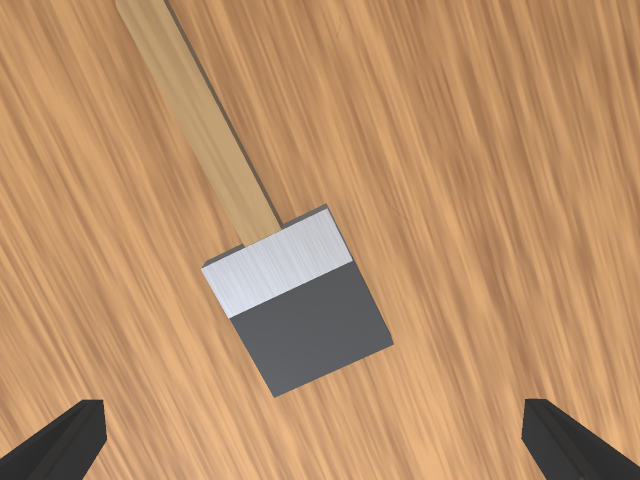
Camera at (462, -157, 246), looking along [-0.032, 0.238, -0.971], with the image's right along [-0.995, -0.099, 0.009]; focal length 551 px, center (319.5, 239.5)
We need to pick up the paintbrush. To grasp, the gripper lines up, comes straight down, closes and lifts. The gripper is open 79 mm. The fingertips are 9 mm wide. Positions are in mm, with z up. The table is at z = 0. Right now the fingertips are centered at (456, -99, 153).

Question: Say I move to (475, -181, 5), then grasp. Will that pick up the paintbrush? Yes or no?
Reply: No

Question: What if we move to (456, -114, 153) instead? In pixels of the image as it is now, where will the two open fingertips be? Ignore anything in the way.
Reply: (106, 346) and (538, 345)

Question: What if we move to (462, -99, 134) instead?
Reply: (112, 369) and (466, 368)
